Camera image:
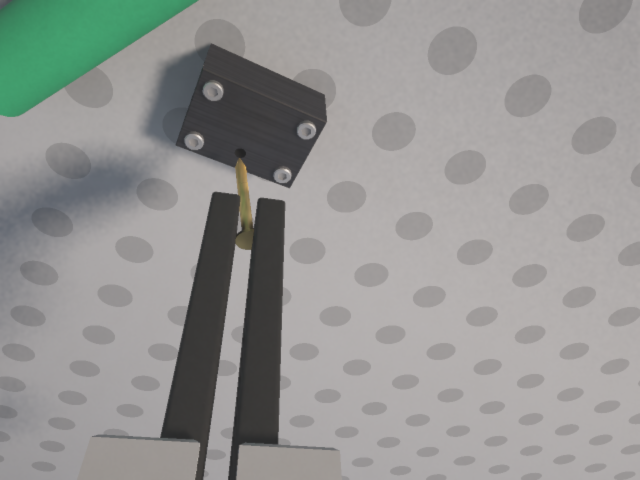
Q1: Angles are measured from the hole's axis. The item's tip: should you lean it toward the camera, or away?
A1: away
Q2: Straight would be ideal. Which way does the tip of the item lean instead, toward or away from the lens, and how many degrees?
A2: Toward the lens, 2°
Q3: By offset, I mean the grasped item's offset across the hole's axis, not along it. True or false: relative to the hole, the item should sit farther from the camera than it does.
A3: True
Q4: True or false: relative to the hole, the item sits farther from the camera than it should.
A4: False
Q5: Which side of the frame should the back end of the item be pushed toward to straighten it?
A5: Left
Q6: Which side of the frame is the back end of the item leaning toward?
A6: Right
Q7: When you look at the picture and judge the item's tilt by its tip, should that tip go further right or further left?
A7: The tip should go further right.
